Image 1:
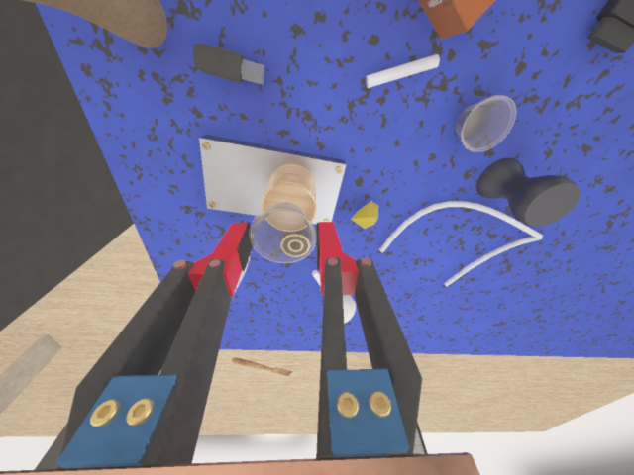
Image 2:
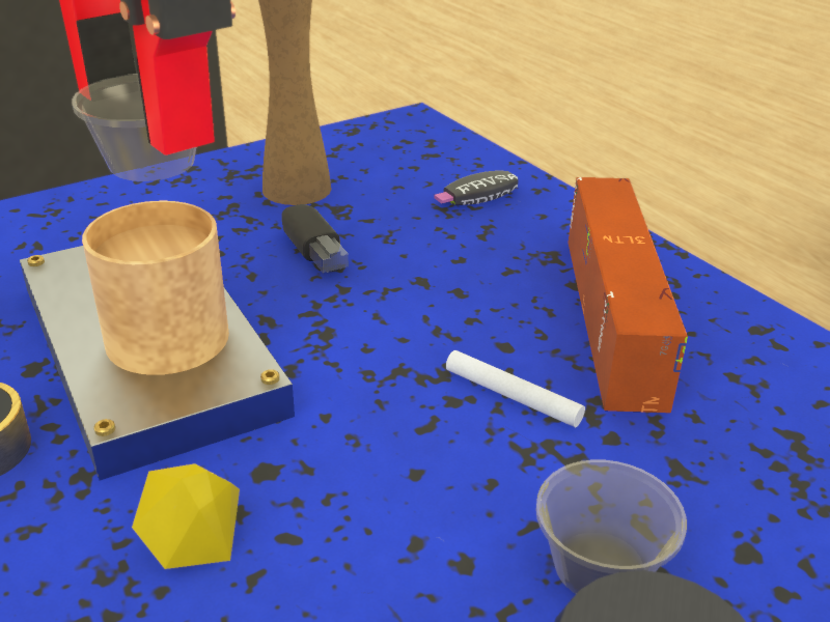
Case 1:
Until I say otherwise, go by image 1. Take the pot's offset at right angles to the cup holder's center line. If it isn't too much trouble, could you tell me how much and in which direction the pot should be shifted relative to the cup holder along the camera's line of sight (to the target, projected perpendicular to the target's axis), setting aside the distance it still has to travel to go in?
4.0 mm away from the camera
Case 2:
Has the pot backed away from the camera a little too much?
No
